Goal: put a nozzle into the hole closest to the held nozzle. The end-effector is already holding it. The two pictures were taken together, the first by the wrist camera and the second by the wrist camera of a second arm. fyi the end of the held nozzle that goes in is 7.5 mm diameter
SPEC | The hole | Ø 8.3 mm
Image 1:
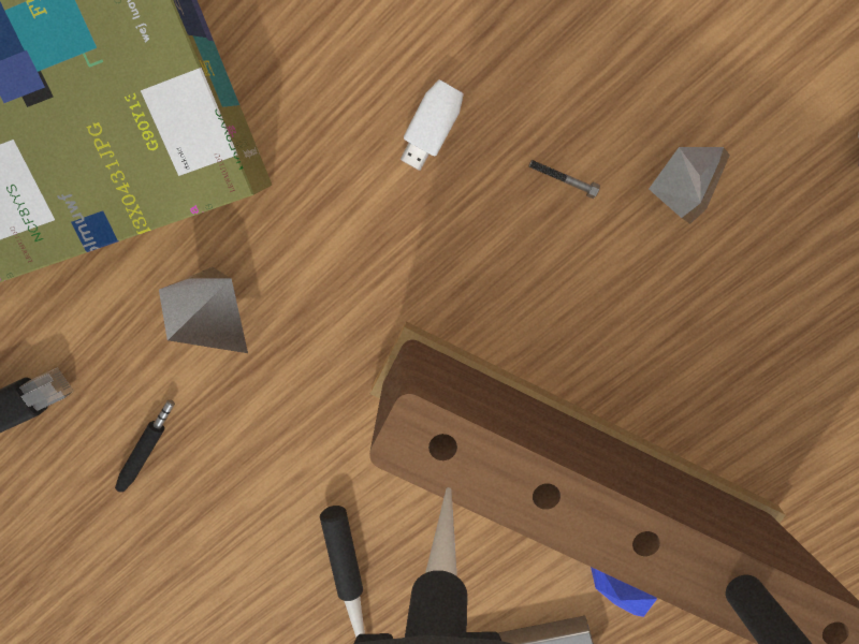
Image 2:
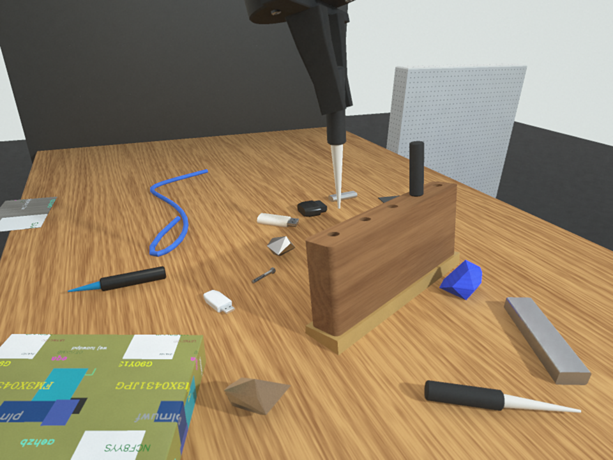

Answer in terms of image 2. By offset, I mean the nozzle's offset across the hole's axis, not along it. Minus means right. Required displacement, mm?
4.7 mm

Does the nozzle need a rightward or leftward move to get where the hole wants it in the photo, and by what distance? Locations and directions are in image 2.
Leftward, 4.7 mm

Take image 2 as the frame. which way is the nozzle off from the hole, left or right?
right

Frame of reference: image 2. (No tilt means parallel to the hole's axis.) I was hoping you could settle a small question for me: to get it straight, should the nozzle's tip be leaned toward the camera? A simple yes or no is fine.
Yes

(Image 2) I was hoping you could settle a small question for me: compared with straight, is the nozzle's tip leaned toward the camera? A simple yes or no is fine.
No

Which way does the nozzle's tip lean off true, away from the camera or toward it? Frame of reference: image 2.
Away
